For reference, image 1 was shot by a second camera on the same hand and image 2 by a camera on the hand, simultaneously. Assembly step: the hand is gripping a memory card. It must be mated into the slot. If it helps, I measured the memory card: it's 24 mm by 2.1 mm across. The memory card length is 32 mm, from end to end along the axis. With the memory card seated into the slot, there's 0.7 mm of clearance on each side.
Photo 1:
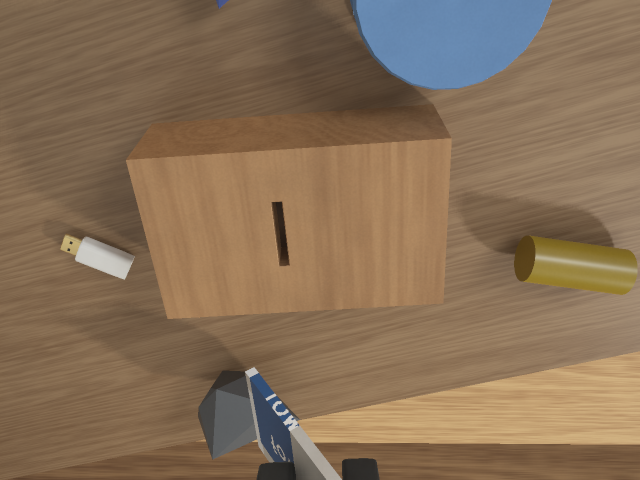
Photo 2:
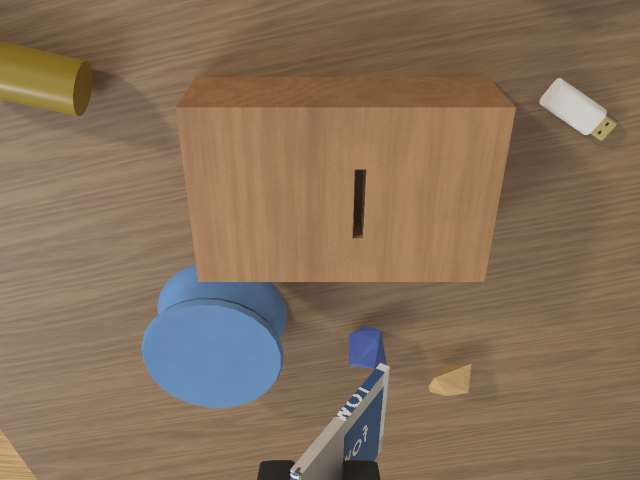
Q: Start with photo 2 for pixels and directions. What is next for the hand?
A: Tilt the memory card's rear end 32° to the right and 9° further from the camera, pivoting on its leading end. Shift the memory card 1 mm to the right and 6 mm nearer to the camera. Then push it straight in.
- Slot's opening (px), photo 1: (280, 235)
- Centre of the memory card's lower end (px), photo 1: (256, 408)
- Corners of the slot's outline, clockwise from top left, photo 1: (271, 202), (281, 201), (289, 265), (279, 266)
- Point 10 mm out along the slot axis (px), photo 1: (278, 251)
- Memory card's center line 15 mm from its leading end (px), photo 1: (292, 458)
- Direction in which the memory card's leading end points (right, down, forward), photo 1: [-0.55, -0.44, 0.71]
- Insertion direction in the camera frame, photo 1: [0.00, -0.51, 0.86]
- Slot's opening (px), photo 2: (359, 205)
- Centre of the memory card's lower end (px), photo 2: (381, 407)
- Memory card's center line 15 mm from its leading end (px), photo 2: (345, 454)
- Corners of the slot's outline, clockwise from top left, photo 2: (355, 169), (366, 169), (363, 238), (352, 238)
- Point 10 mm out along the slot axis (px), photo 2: (361, 220)
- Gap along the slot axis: 82 mm
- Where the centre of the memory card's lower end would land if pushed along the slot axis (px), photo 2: (358, 220)
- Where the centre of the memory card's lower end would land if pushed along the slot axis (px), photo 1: (278, 220)

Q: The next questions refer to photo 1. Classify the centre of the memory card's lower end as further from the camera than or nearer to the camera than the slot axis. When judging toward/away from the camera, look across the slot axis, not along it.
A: Nearer

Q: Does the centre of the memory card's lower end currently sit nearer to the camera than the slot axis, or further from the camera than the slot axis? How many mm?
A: 6 mm nearer
